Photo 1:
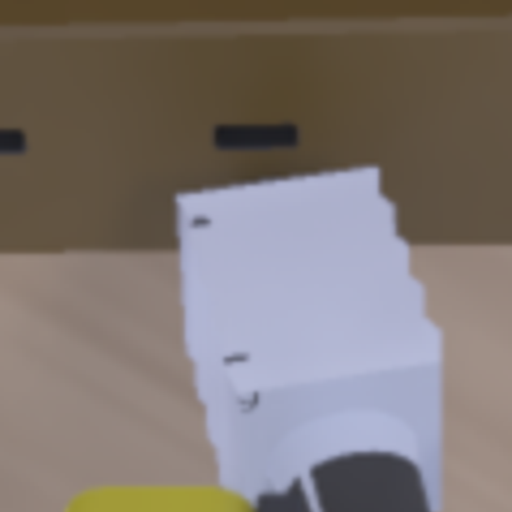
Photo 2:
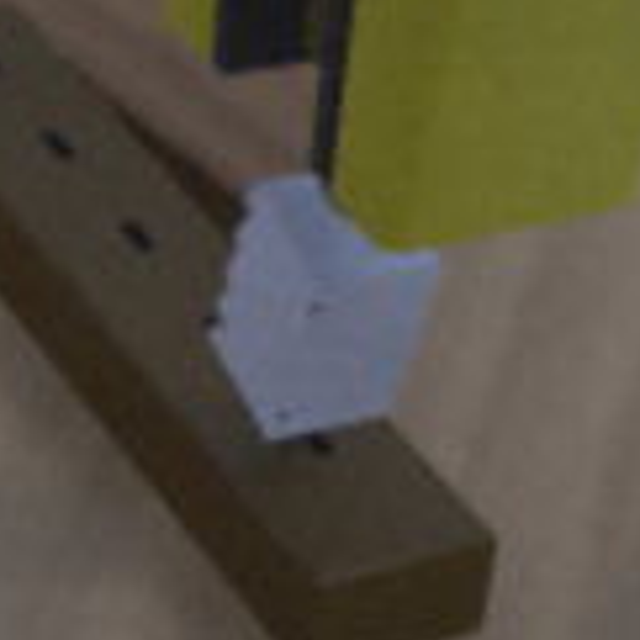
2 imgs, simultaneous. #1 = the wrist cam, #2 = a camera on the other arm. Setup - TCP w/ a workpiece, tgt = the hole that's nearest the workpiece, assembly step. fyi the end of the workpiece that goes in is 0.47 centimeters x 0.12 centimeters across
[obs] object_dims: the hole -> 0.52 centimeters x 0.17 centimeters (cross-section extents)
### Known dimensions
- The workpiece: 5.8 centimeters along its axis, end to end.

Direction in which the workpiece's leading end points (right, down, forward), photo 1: [-0.23, -0.51, 0.83]
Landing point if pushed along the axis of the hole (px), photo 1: [256, 177]
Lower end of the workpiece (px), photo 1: [256, 182]
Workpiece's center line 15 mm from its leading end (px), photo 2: [318, 318]
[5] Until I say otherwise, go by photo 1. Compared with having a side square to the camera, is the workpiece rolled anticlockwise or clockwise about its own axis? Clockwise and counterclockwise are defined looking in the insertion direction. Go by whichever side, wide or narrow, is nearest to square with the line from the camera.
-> Clockwise
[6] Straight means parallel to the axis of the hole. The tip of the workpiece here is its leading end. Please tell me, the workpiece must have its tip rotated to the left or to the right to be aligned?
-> To the right.
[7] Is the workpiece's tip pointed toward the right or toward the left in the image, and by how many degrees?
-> Toward the left, 13°
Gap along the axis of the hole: 0.000 m
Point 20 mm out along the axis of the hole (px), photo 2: [337, 238]
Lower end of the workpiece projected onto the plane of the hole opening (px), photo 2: [280, 443]
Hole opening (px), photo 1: [256, 137]
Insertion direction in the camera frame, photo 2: [-0.09, 0.68, 0.73]
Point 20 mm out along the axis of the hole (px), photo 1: [237, 346]
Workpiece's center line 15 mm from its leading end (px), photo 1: [302, 330]
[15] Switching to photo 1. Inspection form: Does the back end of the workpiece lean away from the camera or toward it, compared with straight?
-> The back end leans 2° toward the camera.
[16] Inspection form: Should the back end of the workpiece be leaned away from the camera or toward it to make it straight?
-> The back end should be leaned 2° away from the camera.
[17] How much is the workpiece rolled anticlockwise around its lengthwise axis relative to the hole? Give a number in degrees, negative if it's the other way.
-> -1
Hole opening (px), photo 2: [312, 437]
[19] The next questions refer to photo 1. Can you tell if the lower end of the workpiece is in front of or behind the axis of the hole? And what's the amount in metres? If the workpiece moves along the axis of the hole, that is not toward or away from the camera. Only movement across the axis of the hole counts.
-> 0.003 m behind
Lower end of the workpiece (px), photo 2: [280, 439]
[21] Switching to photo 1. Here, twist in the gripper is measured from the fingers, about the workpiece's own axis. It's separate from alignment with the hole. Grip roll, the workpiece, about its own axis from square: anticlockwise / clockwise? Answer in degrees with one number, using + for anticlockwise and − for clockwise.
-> 0
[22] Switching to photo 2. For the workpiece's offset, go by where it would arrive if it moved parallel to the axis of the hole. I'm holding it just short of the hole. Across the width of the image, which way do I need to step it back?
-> To the right.
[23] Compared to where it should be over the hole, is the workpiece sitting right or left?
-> left
